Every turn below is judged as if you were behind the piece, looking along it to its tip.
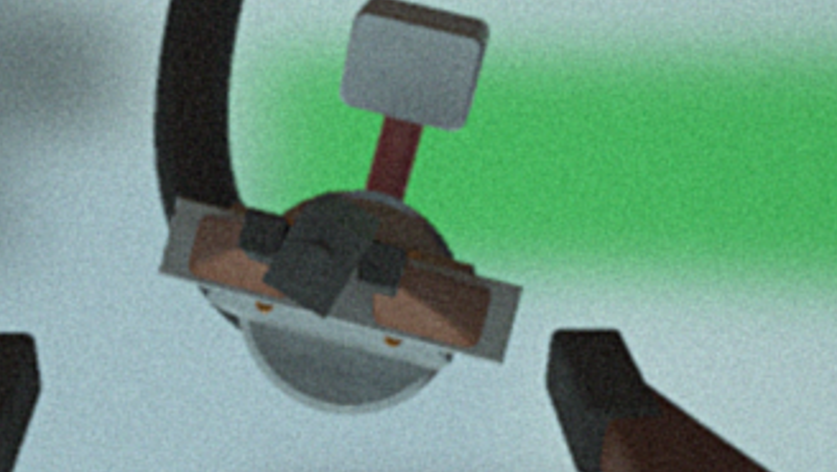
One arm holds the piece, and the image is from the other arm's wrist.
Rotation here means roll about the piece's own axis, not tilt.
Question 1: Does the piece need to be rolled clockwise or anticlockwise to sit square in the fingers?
Clockwise
